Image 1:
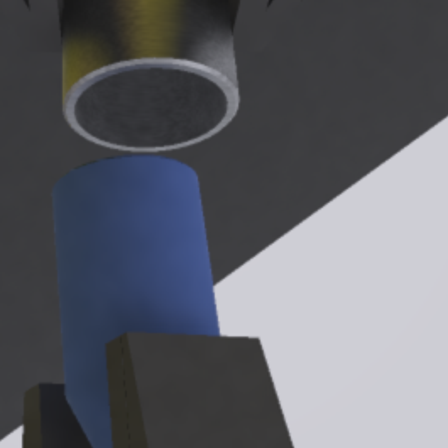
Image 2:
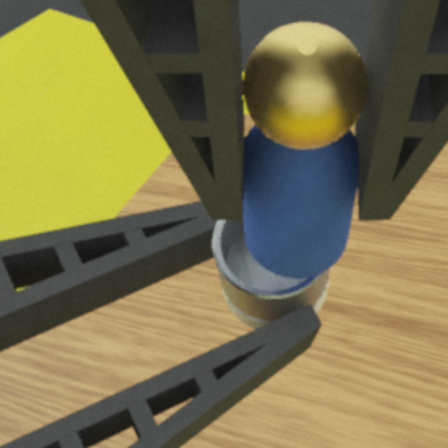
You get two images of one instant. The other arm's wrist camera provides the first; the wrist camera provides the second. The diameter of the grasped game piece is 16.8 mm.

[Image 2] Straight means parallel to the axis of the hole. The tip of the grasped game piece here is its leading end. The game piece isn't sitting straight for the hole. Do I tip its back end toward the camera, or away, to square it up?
Toward
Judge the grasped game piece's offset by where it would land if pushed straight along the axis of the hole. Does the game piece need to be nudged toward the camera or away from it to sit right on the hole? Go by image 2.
Away from it
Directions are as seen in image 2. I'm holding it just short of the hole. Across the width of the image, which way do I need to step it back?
To the left.
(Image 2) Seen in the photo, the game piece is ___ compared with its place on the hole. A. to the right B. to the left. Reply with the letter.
A
